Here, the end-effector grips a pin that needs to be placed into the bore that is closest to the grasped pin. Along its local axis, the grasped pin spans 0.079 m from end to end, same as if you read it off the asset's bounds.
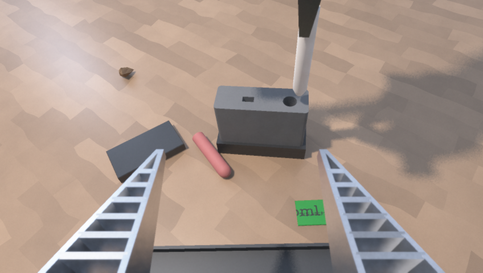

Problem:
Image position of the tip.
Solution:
(299, 93)

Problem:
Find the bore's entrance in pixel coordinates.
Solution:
(289, 101)

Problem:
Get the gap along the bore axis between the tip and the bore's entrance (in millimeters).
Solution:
10.1 mm

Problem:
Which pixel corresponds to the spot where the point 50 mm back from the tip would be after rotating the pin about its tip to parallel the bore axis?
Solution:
(305, 40)

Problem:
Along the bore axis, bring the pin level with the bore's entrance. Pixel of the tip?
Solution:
(298, 101)

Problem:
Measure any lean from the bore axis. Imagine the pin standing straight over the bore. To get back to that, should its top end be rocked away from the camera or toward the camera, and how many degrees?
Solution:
Away from the camera, 6 degrees.

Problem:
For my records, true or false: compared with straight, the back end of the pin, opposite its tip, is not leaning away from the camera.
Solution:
True
